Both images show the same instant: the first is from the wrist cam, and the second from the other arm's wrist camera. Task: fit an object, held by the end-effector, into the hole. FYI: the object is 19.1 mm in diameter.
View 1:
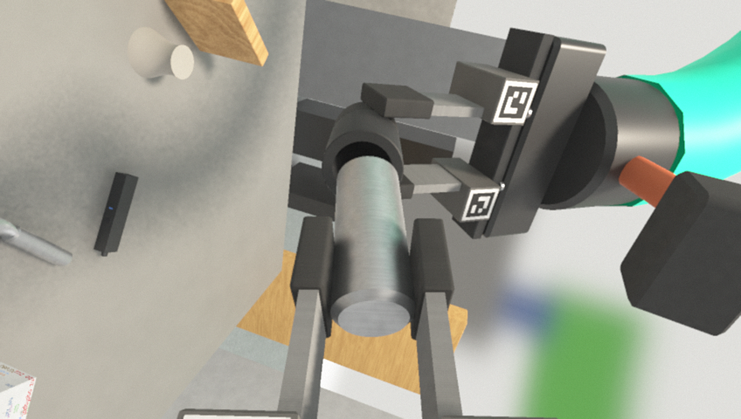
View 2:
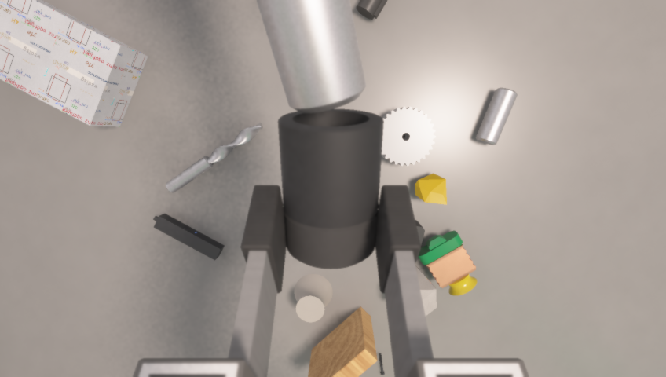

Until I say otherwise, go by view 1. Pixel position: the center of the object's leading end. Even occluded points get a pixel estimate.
[367, 178]

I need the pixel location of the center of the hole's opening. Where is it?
[362, 170]

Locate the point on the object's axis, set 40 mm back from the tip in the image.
[372, 285]

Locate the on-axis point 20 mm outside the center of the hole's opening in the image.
[360, 199]

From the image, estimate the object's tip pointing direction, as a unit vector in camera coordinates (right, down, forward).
[-0.03, -0.70, 0.72]

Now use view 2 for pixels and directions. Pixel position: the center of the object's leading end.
[328, 101]

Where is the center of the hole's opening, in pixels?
[330, 117]

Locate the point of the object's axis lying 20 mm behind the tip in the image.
[306, 10]

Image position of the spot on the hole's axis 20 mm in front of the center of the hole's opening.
[330, 30]

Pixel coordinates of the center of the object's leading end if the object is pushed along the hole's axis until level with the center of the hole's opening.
[328, 119]

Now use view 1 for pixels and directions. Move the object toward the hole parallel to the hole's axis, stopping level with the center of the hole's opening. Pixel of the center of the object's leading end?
[367, 172]

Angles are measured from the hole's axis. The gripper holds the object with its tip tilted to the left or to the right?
The tip is tilted to the left.

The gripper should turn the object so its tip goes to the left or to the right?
So the tip goes to the right.

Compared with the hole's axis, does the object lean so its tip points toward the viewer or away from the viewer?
Toward

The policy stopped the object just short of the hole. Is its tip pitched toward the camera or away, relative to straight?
Its tip is pitched toward the camera.

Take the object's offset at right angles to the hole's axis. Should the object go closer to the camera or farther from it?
Closer

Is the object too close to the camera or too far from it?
Too far

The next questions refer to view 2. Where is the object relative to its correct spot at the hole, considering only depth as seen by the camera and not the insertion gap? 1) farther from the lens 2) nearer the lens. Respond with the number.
2

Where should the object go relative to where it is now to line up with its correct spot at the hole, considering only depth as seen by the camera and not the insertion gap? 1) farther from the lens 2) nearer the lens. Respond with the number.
1
